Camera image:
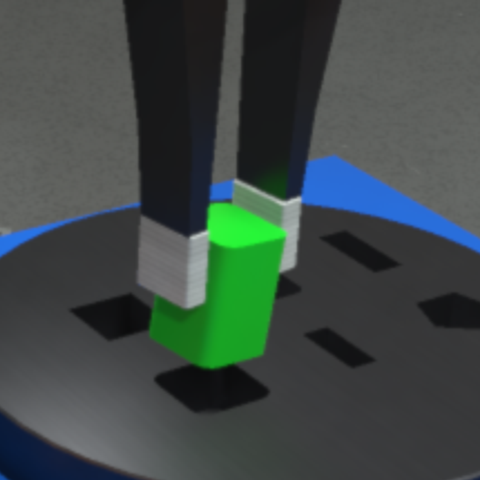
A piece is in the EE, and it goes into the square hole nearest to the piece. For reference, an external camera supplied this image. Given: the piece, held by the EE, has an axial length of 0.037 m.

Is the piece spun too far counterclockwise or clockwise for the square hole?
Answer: Counterclockwise
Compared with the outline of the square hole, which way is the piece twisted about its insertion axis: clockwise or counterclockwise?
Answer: It's twisted counterclockwise.
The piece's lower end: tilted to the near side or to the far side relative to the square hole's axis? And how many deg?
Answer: 4° to the near side
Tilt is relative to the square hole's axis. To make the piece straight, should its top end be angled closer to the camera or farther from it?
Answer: It should be angled closer to the camera.
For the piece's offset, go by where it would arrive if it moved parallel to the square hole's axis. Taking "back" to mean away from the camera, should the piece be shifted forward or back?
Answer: forward
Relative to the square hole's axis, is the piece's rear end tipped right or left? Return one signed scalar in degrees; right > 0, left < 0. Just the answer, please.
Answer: 6
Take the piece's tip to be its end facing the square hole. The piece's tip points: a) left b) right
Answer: a
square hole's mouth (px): [211, 385]
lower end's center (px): [206, 342]
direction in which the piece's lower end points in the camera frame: [-0.15, 0.89, 0.42]
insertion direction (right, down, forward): [-0.04, 0.87, 0.49]
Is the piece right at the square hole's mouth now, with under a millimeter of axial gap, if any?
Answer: no
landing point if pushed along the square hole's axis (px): [203, 379]
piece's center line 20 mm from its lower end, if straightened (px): [210, 281]
